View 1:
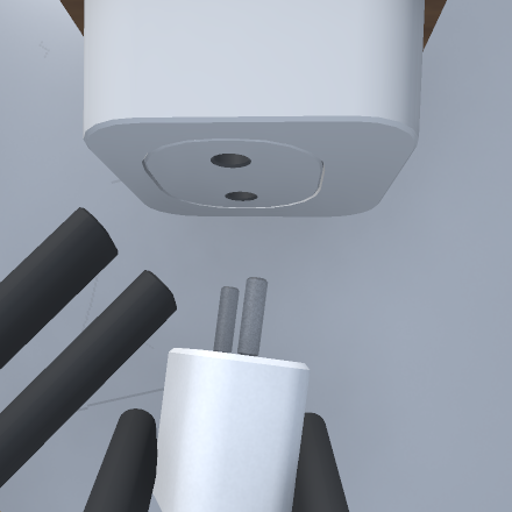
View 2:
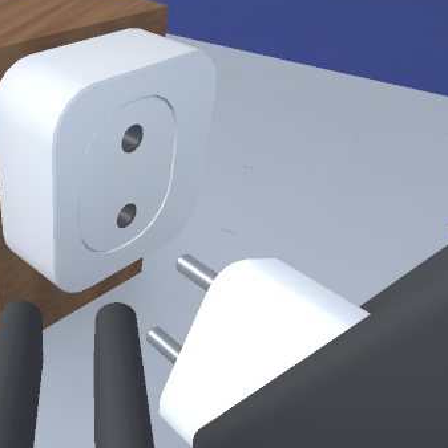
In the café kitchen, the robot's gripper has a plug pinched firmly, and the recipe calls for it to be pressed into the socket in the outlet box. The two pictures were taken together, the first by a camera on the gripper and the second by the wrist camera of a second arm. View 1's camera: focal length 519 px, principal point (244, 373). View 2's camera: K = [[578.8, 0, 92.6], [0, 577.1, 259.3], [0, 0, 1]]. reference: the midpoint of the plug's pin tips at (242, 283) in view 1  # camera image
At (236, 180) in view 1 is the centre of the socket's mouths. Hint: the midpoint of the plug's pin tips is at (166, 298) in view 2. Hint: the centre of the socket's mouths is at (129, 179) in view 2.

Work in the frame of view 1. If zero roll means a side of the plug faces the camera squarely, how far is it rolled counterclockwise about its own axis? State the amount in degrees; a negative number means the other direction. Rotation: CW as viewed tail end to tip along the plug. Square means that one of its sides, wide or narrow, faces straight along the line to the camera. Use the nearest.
-17
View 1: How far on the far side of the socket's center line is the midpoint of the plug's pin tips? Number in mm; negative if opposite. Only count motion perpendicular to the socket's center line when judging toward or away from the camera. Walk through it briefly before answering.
View 1: tip at (242, 283), socket at (236, 180)
View 2: tip at (166, 298), socket at (129, 179)
Let g be the gap along the axis, d the offset away from view 1's camera, and s the offset to the right in view 1
s ≈ 1.7 mm
In view 1 it looks 21.0 mm out along the axis: 0.96 g + 0.29 d = 21.0
In view 2 it looks 19.2 mm across the axis (down is positive): 0.83 d - 0.55 s = 19.2
Solving: g = 14.5 mm, d = 24.3 mm
Answer: 24.3
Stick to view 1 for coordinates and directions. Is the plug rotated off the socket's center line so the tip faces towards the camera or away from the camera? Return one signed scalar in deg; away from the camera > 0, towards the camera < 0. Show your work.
If it were straight, the plug would be seen about 83° from end-on
It's seen about 82° from end-on
Its tail end leans 83 - 82 = 1° towards the camera, so its tip points away from the camera
Answer: 1
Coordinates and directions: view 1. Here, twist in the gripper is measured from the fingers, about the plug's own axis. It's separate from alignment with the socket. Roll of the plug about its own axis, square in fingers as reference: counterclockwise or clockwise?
Clockwise
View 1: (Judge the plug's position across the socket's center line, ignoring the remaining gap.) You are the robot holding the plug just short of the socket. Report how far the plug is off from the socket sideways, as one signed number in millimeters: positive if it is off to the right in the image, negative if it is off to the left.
+1.7 mm
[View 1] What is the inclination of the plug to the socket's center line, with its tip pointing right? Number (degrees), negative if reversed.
6
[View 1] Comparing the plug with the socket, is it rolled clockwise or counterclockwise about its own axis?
Clockwise
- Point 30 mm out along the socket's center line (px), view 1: (232, 356)
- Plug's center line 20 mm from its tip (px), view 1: (231, 374)
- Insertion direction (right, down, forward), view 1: [0.02, -1.00, -0.06]
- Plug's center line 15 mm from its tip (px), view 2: (215, 335)
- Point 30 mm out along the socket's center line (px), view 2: (244, 243)
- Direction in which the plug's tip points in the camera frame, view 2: [-0.59, -0.48, 0.65]
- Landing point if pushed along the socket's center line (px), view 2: (121, 267)
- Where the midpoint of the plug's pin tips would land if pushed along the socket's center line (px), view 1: (244, 215)
